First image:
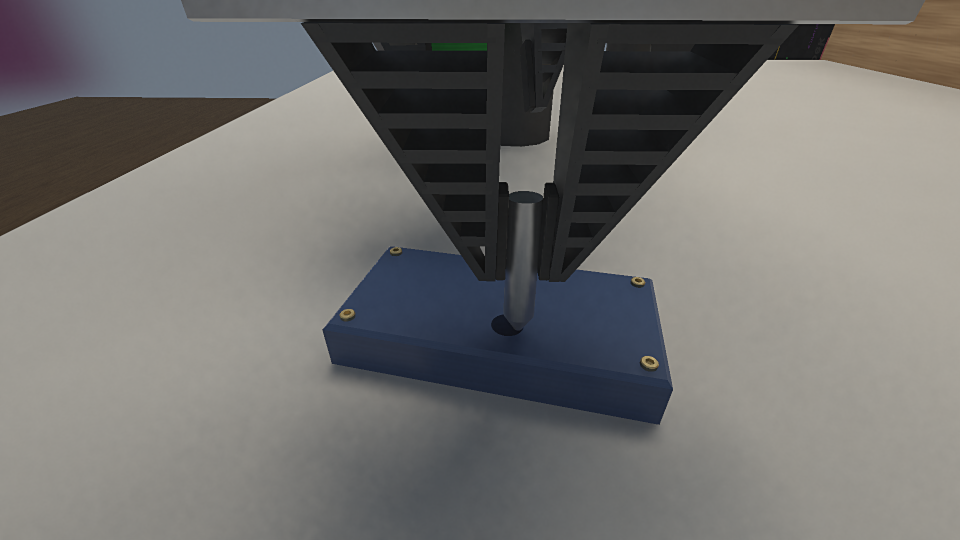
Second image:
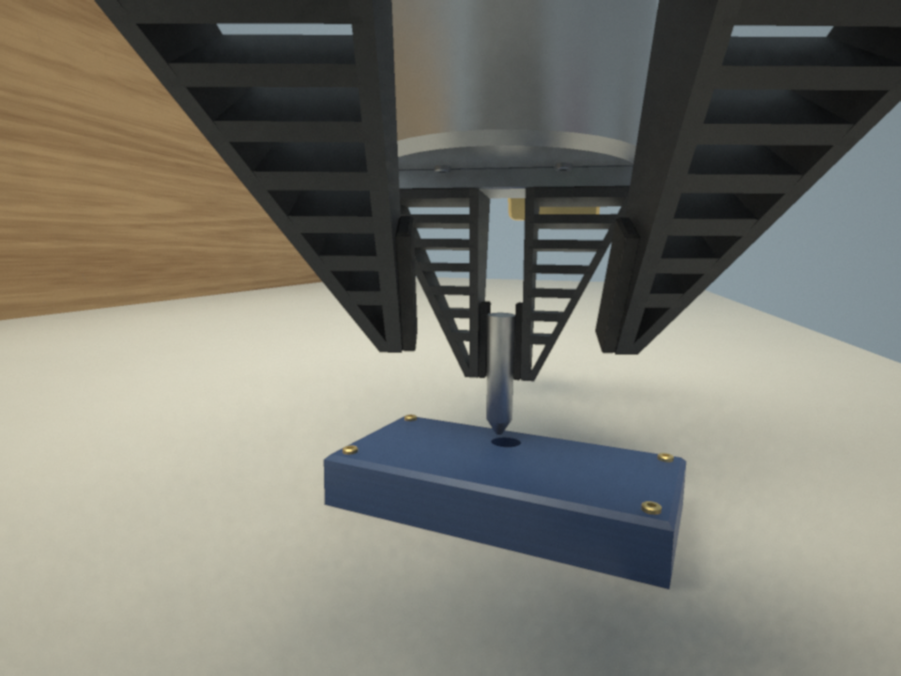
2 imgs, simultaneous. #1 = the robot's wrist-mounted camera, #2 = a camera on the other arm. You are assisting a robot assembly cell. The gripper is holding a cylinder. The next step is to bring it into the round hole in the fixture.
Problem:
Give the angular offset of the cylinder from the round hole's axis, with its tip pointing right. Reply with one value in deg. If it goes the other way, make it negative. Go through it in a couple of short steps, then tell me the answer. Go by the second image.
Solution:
Tip at (498, 433)
30 mm back along its center line: (500, 341)
If it were straight, that would be at (501, 340)
The difference has a component of 0.5 px left
At about 3.26 px/mm, that's 0.5 / 3.26 = 0.2 mm
Its rear end leans asin(0.2 / 30) = 0° that way
So: 0
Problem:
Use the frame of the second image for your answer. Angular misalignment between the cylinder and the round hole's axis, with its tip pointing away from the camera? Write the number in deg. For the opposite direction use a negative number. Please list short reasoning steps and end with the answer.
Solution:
Tip at (498, 433)
30 mm back along its center line: (500, 341)
If it were straight, that would be at (501, 340)
The difference has a component of 1.0 px toward the camera
At about 0.51 px/mm, that's 1.0 / 0.51 = 2.0 mm
Its rear end leans asin(2.0 / 30) = 4° that way, so its tip points away from the camera
So: 4
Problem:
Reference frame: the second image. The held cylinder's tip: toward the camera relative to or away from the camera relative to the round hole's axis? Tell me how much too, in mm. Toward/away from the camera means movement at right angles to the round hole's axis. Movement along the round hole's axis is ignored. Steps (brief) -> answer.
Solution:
The second image: tip at (498, 433), round hole at (506, 442)
The first image: tip at (517, 327), round hole at (507, 324)
Let g be the gap along the axis, d the offset away from the second image's camera, and s the offset to the right in the second image
s ≈ -2.3 mm
In the second image it looks 2.7 mm out along the axis: 0.95 g + 0.33 d = 2.7
In the first image it looks -0.7 mm out along the axis: 0.75 g - 0.65 d - 0.13 s = -0.7
Solving: g = 1.6 mm, d = 3.4 mm
So: 3.4 mm away
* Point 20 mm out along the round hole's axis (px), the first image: (510, 266)
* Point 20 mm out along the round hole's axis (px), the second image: (507, 379)
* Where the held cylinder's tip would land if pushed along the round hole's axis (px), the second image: (498, 438)
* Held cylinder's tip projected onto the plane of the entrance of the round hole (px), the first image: (517, 332)
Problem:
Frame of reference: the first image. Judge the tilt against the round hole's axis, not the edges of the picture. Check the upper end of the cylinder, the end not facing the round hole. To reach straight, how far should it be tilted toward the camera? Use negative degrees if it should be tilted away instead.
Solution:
4°
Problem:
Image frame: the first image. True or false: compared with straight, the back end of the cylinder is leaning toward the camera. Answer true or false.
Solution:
false
